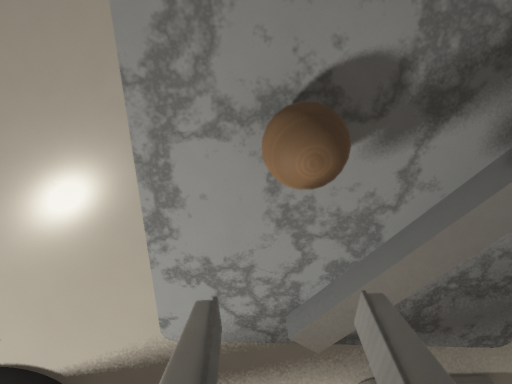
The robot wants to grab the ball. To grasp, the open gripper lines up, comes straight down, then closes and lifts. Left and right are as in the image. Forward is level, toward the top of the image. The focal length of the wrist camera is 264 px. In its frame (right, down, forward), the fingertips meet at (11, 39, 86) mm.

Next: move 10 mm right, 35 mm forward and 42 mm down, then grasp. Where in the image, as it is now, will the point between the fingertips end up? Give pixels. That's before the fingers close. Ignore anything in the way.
(304, 161)

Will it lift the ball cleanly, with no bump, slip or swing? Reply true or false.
true

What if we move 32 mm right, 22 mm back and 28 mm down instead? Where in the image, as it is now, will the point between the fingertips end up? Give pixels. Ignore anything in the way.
(346, 288)

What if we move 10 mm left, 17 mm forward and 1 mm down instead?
(257, 270)

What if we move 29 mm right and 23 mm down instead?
(351, 258)
